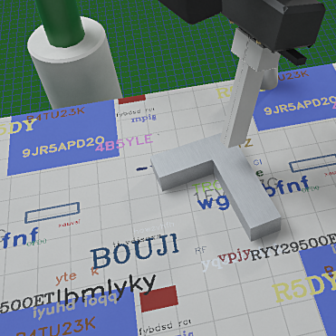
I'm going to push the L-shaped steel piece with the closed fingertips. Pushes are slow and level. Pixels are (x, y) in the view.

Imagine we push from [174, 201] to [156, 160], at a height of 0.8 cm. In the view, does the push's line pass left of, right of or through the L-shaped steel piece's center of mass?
Left of it

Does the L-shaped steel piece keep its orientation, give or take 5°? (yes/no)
no
